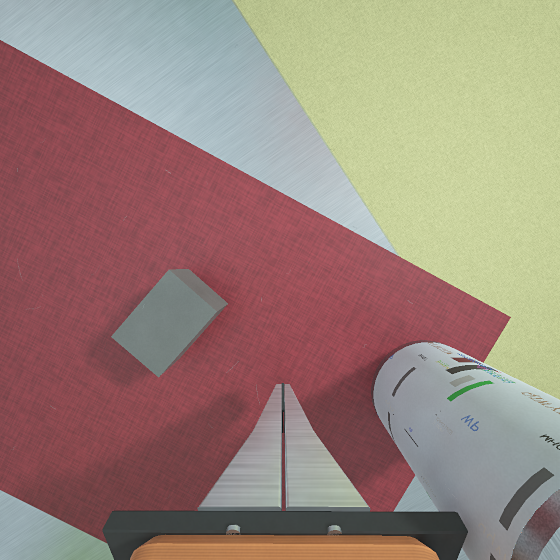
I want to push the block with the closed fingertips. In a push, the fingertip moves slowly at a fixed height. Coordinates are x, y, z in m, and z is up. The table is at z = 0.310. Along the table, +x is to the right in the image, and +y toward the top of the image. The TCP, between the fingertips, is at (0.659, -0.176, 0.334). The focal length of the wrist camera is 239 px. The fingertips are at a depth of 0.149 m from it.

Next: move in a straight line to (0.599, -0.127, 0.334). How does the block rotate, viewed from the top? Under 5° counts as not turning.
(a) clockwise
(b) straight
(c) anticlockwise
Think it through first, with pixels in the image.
The push goes from (282, 393) to (185, 316).
In the image, it goes mostly left.
The center of mass is at (174, 318). Projected to the push's height, it's at (168, 321).
The push's line passes above the center of mass.
Pushing left, above the center of mass, turns it counterclockwise.
Answer: c
